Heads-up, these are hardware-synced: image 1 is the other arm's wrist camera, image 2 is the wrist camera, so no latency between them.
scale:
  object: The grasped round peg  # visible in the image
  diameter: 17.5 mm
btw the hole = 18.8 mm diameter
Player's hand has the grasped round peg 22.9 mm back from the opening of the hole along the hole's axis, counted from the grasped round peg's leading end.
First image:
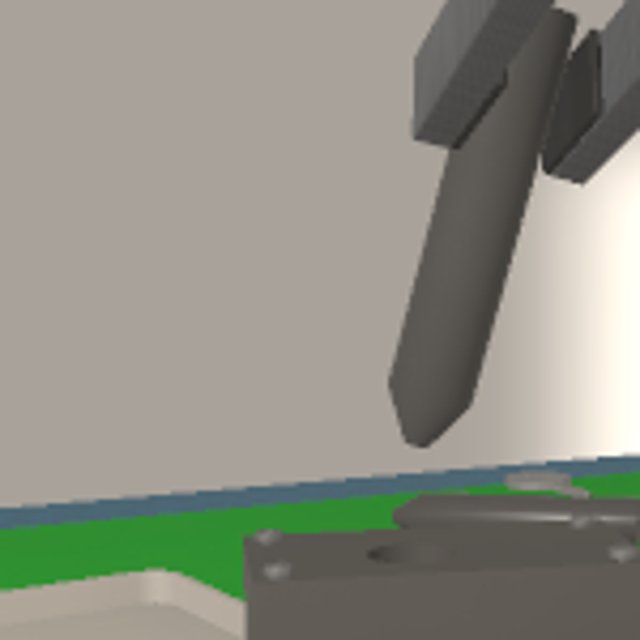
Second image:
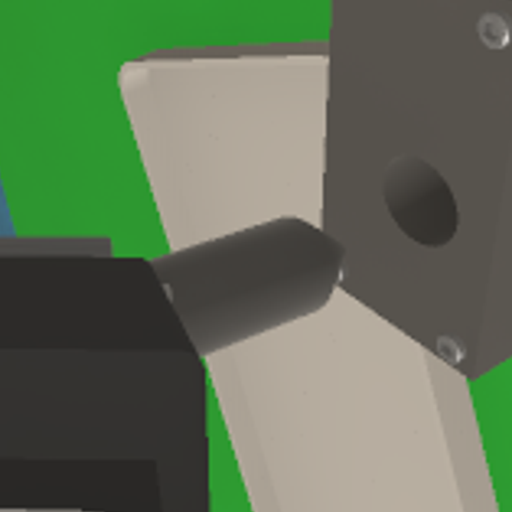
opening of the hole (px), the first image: (412, 553)
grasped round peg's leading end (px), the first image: (416, 444)
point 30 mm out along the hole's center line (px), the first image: (409, 408)
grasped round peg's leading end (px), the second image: (334, 251)
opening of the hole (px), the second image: (419, 201)
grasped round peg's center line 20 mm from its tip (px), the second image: (258, 278)
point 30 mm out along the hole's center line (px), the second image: (297, 267)
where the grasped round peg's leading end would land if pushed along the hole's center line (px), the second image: (426, 201)
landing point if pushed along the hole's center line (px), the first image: (418, 555)
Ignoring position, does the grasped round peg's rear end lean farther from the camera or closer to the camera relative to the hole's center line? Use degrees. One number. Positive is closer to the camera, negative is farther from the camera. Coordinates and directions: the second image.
+15
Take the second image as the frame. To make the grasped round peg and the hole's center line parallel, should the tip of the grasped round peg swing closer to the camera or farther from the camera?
closer
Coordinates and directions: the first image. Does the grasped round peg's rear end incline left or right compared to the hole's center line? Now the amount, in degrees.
16° right
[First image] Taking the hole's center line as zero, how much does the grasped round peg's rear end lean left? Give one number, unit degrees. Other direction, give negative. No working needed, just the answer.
-16
